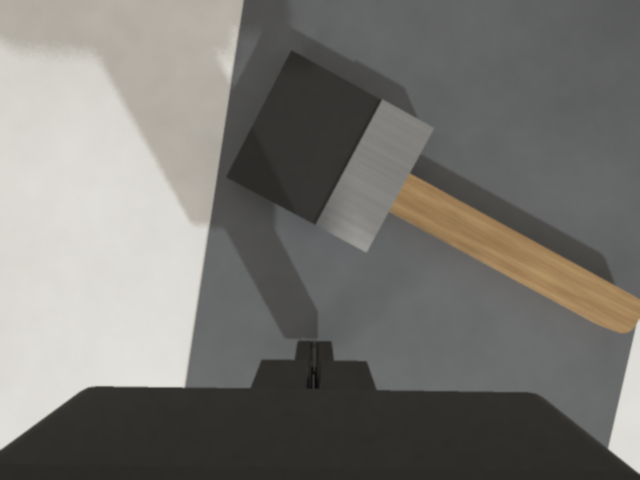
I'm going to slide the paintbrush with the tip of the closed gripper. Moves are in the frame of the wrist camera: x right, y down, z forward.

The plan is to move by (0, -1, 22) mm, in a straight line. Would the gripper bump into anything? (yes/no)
yes
